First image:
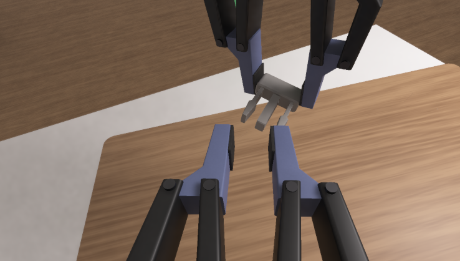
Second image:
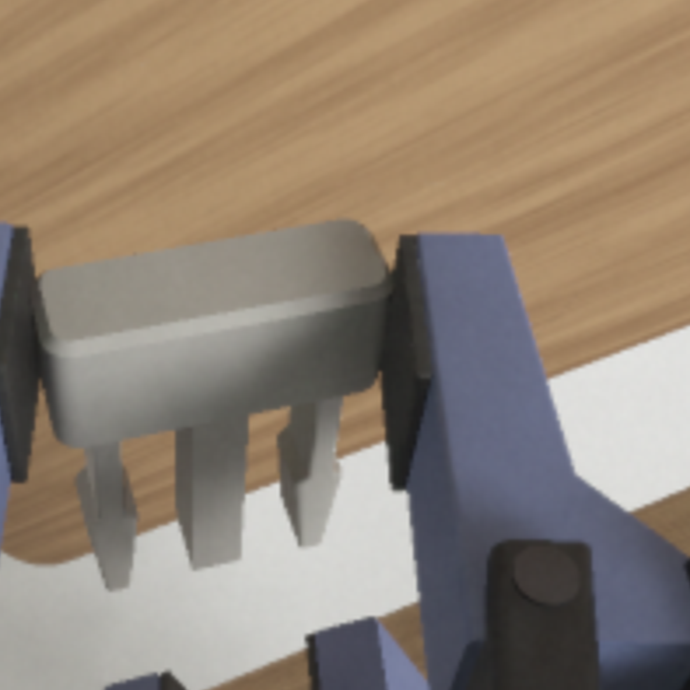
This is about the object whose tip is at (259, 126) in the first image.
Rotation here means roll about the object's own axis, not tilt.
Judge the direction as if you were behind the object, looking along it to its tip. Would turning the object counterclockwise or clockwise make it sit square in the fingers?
clockwise

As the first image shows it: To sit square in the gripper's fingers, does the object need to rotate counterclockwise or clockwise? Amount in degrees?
16° counterclockwise

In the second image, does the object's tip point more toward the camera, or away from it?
away

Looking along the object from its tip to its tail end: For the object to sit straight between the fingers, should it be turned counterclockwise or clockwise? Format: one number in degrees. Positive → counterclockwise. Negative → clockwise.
16
